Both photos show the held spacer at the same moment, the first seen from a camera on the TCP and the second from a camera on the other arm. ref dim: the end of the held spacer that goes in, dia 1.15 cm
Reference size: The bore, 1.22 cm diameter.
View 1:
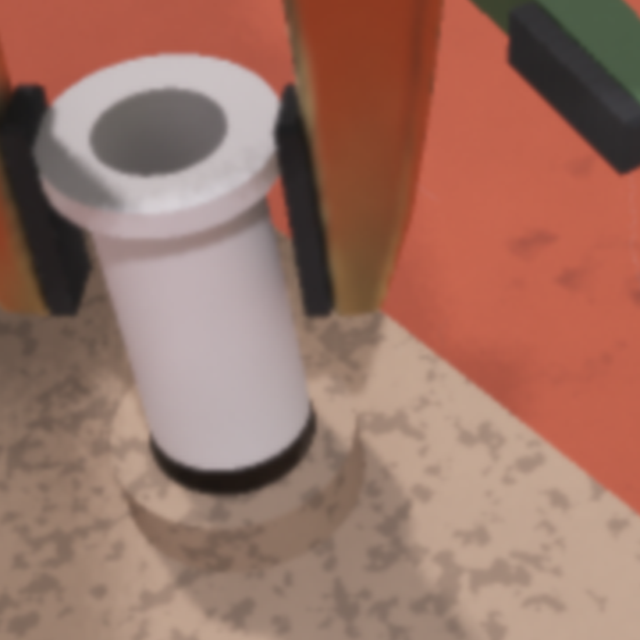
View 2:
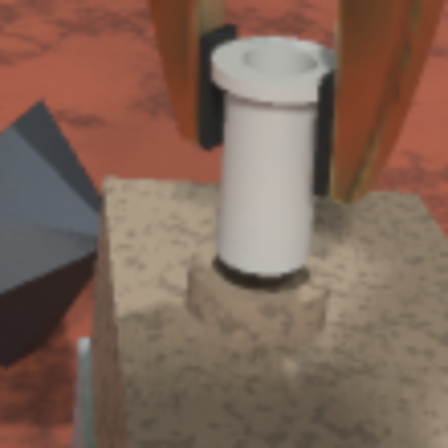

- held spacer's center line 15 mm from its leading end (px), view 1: x=190, y=254
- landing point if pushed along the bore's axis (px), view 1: x=235, y=431
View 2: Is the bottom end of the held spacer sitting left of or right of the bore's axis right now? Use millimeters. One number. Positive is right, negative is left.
-0.1
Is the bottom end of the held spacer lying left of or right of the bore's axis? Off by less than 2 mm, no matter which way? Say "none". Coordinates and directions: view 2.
none
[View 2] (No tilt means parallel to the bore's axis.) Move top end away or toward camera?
away
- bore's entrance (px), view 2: x=260, y=268
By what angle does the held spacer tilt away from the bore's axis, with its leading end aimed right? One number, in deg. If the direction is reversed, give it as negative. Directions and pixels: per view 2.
2
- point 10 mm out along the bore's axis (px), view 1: x=207, y=339
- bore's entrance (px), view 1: x=233, y=429
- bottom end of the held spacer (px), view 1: x=229, y=410
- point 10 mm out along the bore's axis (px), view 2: x=270, y=195
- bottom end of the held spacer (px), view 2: x=262, y=249
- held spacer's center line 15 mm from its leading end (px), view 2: x=272, y=140
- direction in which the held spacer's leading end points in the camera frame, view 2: [-0.04, 0.91, 0.42]
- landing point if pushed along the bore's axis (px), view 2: x=260, y=267
